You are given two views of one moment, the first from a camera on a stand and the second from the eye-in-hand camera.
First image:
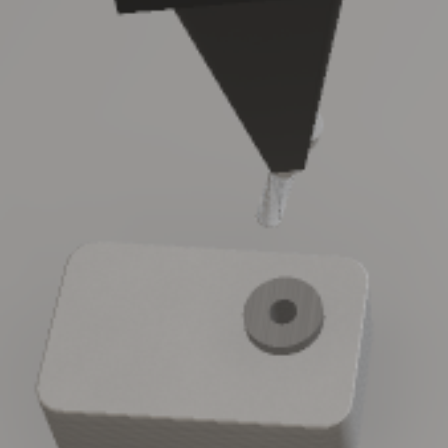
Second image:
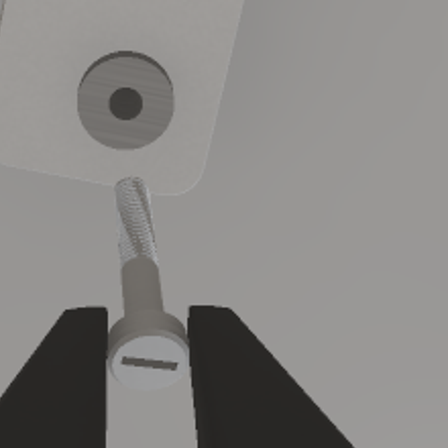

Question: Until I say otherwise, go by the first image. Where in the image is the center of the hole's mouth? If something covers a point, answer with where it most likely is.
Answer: (283, 311)
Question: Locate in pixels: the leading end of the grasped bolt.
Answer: (268, 218)
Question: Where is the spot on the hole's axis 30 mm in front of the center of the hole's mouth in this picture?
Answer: (268, 223)
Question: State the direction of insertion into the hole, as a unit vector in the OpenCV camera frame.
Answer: [-0.08, 0.60, 0.80]
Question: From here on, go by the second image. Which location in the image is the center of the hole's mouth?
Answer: (125, 103)
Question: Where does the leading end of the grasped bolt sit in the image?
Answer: (131, 189)
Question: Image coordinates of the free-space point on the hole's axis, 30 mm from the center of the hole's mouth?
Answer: (127, 187)
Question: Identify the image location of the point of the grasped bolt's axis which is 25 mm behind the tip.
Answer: (148, 357)
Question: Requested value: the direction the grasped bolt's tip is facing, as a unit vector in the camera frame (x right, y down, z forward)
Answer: [-0.07, -0.45, 0.89]
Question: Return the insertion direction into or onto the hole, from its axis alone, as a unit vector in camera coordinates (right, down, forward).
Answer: [-0.02, -0.20, 0.98]
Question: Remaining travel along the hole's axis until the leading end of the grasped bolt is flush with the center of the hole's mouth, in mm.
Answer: 31 mm
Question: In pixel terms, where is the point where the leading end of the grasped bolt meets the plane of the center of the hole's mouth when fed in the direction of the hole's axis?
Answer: (128, 103)
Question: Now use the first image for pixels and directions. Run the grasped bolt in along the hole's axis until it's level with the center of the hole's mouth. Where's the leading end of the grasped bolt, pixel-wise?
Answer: (282, 309)
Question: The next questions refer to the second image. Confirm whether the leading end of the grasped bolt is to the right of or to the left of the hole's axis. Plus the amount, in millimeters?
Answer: 0 mm
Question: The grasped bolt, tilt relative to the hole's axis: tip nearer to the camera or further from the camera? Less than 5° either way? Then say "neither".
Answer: Nearer
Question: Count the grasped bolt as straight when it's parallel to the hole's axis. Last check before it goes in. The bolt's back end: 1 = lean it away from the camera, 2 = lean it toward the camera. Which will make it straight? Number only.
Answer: 2
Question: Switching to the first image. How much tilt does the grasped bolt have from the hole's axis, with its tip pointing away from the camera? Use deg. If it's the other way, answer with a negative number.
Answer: -2.1
